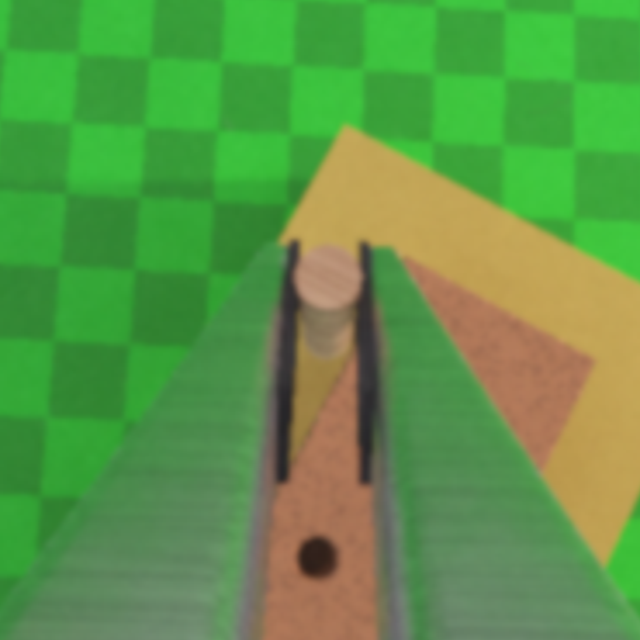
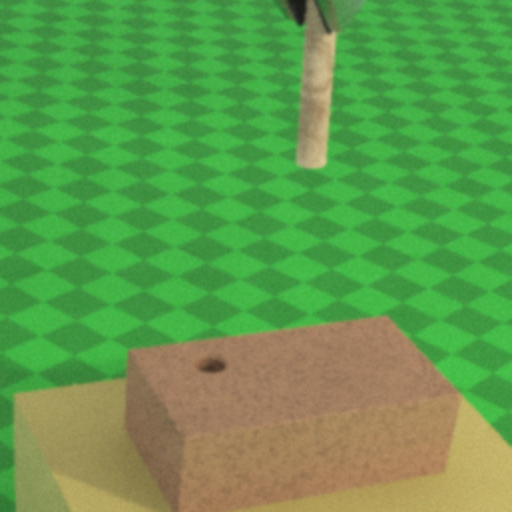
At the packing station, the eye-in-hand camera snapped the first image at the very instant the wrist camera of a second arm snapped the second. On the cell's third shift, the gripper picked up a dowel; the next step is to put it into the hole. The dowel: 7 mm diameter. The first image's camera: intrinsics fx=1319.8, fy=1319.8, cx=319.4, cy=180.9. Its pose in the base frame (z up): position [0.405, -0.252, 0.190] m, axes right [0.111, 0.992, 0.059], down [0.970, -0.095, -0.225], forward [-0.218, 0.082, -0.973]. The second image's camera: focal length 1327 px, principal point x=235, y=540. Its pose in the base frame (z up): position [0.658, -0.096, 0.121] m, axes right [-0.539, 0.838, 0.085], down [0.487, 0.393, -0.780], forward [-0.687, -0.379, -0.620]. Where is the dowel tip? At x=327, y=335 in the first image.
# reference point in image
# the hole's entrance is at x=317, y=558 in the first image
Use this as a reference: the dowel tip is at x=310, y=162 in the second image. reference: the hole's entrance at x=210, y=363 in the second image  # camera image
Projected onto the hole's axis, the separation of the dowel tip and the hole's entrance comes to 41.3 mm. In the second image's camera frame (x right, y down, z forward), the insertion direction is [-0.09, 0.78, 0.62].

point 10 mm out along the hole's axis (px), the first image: x=320, y=561
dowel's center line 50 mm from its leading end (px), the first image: x=328, y=283
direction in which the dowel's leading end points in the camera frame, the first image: [0.00, 0.23, 0.97]
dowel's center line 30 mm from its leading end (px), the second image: x=320, y=33
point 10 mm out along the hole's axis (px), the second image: x=213, y=327
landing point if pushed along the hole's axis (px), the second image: x=291, y=315
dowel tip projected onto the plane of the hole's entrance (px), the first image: x=312, y=361
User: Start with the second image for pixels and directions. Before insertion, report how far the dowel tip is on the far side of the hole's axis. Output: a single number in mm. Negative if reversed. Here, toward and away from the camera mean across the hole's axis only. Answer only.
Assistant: 28
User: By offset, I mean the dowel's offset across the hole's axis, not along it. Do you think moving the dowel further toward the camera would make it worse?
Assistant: No
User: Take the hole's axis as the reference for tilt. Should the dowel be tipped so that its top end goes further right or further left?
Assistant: right
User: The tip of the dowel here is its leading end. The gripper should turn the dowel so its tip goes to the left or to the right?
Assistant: So the tip goes to the left.
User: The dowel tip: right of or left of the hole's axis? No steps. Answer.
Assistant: right
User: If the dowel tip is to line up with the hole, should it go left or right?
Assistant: left
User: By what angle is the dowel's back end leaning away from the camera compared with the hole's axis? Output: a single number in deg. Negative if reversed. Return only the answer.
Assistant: 2.2
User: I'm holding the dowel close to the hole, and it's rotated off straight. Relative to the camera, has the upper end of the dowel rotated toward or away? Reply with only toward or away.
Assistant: away
